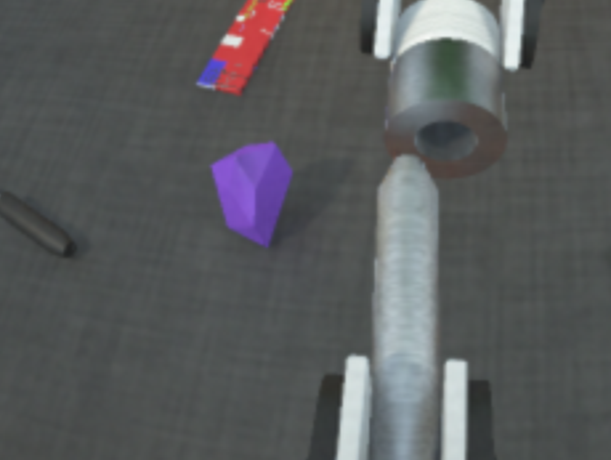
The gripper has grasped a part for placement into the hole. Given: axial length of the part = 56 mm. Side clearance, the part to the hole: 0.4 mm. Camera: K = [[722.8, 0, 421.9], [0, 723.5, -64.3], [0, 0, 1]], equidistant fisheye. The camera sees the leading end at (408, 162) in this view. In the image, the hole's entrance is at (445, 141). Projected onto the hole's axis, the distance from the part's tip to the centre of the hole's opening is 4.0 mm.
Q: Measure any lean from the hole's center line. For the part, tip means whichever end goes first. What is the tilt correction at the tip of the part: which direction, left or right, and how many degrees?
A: Right, 2°

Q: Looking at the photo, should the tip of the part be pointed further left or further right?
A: It should be pointed further right.

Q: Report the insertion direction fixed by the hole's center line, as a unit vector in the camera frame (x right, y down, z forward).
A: [0.03, -0.54, 0.84]

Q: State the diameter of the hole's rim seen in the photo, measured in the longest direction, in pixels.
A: 62

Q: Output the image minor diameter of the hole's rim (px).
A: 40

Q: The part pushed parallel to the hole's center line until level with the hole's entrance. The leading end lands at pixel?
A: (409, 140)

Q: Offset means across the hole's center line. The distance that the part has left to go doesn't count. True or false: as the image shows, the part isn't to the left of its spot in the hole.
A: False

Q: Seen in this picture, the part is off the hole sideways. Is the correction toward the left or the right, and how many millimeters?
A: Toward the right, 5 mm

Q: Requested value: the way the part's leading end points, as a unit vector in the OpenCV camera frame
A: [0.00, -0.65, 0.76]

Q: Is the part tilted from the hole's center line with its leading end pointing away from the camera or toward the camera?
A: toward
